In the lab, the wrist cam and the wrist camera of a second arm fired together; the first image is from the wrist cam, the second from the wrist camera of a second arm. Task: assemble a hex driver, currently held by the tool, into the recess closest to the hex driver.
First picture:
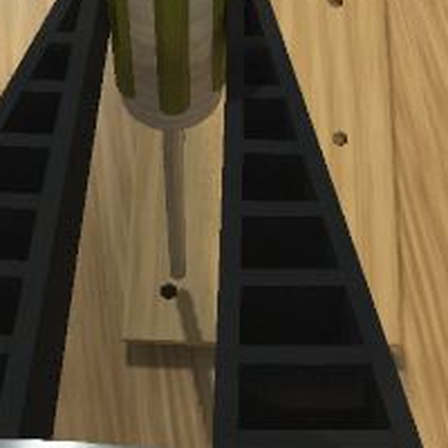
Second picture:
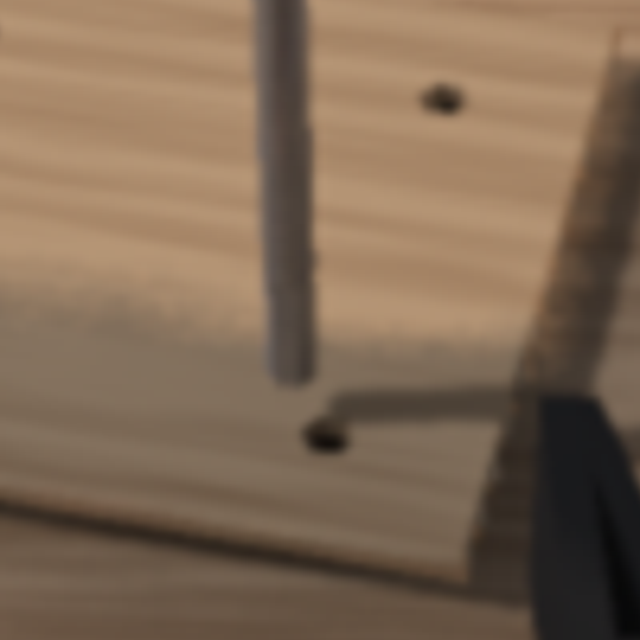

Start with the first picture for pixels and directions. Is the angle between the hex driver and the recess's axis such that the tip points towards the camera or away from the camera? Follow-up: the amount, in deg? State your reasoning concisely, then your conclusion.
If it were straight, the hex driver would be seen about 21° from end-on
It's seen about 22° from end-on
Its top leans 22 - 21 = 1° away from the camera, so its tip points towards the camera
Answer: towards, 1 degree

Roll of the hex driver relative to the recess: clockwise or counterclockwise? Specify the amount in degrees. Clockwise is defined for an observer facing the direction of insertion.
Hard to tell from this view: somewhere between 17 degrees clockwise and 15 degrees counterclockwise. I'd look again from closer, or from another side.

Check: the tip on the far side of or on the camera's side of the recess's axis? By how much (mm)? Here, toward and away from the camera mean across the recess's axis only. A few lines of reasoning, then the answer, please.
The first picture: tip at [178, 273], recess at [168, 291]
The second picture: tip at [292, 374], recess at [328, 435]
Let g be the gap along the axis, d the offset away from the first picture's camera, and s the offset to the right in the first picture
s ≈ 2.6 mm
In the first picture it looks 3.8 mm out along the axis: 0.35 g + 0.94 d - 0.01 s = 3.8
In the second picture it looks 4.4 mm out along the axis: 0.71 g + 0.07 d + 0.7 s = 4.4
Solving: g = 3.4 mm, d = 2.8 mm
Answer: far side, 2.8 mm

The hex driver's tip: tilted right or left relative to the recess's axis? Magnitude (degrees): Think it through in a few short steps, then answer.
Tip at [178, 273]
50 mm back along its center line: [174, 175]
If it were straight, that would be at [168, 177]
The difference has a component of 5.9 px right
At about 5.32 px/mm, that's 5.9 / 5.32 = 1.1 mm
Its top leans asin(1.1 / 50) = 1° that way, so its tip points left
Answer: left, 1 degree
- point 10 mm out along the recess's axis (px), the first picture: [166, 275]
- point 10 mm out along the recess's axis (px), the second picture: [326, 333]
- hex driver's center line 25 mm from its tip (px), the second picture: [283, 99]
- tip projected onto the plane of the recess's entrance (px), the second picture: [293, 408]
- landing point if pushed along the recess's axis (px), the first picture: [178, 278]
